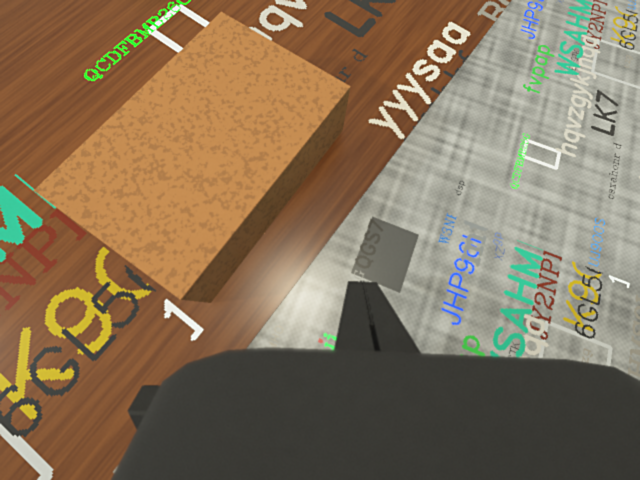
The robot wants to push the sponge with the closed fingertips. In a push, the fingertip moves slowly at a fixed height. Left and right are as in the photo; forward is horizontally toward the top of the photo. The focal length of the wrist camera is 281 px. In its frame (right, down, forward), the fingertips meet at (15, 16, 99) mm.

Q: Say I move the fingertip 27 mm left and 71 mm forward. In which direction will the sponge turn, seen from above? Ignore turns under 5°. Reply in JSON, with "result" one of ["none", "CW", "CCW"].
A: {"result": "CCW"}
